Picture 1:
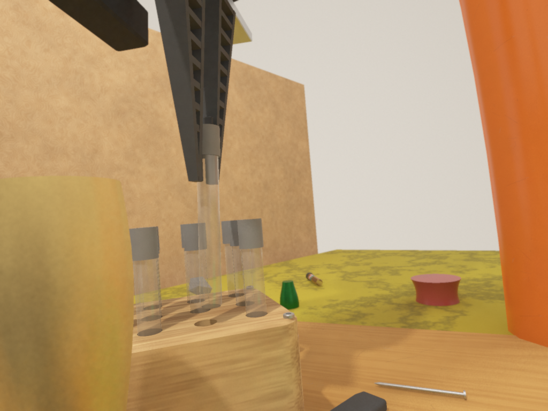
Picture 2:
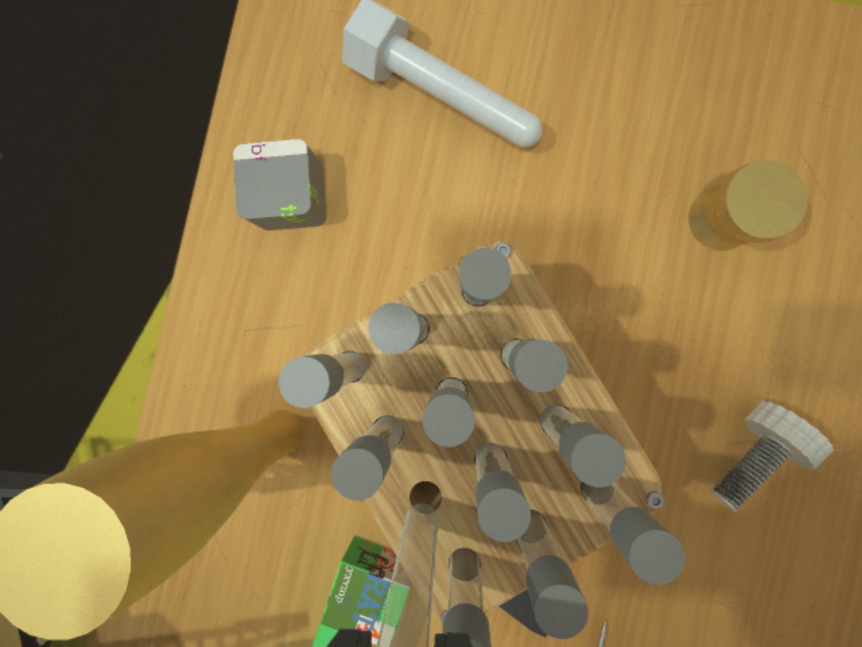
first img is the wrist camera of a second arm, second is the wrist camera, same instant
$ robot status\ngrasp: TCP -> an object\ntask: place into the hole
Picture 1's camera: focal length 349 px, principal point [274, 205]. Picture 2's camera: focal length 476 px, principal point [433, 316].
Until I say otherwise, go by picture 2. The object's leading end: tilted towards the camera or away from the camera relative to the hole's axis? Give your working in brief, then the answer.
If it were straight, the object would be seen about 22° from end-on
It's seen about 24° from end-on
Its tail end leans 24 - 22 = 2° away from the camera, so its leading end points towards the camera
Answer: towards
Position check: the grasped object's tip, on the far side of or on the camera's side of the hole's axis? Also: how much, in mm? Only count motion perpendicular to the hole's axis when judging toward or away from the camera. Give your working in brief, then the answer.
Picture 2: leading end at [422, 517], hole at [425, 497]
Picture 1: leading end at [211, 306], hole at [205, 322]
Let g be the gap along the axis, d the offset away from picture 2's camera, and s the offset to the right in picture 2
s ≈ 0.2 mm
In picture 2 it looks 5.9 mm out along the axis: 0.34 g + 0.94 d = 5.9
In picture 1 it looks 7.0 mm out along the axis: 0.96 g - 0.16 d + 0.21 s = 7.0
Solving: g = 7.8 mm, d = 3.4 mm
Answer: far side, 3.4 mm
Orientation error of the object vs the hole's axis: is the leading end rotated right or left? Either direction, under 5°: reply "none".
none
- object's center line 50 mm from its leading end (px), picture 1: [208, 198]
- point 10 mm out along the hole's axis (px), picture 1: [204, 301]
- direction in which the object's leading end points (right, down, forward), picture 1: [0.03, 1.00, -0.03]
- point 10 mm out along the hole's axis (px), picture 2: [423, 508]
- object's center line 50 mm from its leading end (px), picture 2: [405, 625]
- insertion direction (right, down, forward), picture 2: [0.06, 0.03, 1.00]
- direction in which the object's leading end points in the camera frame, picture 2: [0.04, -0.02, 1.00]
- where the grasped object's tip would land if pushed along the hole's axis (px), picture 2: [424, 508]
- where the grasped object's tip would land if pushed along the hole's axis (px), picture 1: [212, 323]
